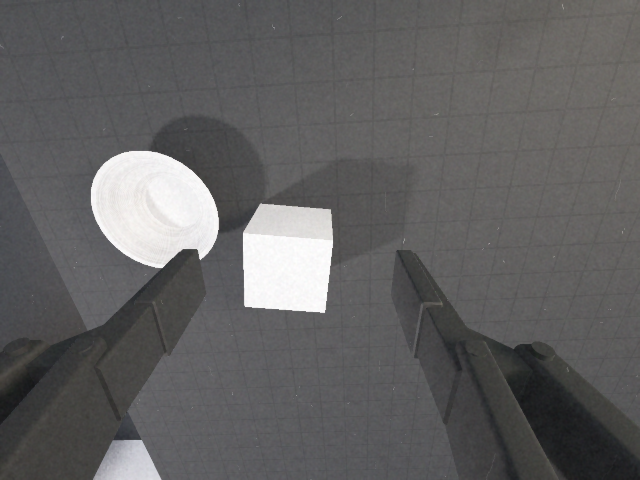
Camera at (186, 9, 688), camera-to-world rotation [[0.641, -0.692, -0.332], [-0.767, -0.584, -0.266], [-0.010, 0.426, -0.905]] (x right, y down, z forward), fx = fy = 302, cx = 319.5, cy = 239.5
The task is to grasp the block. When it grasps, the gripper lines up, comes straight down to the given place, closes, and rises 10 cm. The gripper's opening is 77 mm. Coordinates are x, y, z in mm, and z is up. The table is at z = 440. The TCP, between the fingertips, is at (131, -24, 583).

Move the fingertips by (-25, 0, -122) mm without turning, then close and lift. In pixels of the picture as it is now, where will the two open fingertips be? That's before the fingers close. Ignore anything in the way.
(241, 212) and (338, 213)

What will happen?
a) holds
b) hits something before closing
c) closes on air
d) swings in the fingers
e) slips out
a

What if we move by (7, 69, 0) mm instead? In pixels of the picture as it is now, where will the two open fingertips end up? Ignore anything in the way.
(34, 144) and (262, 145)

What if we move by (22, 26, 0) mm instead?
(170, 190) and (386, 191)

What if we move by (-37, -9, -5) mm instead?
(182, 329) and (346, 330)

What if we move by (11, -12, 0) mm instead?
(241, 270) and (432, 272)
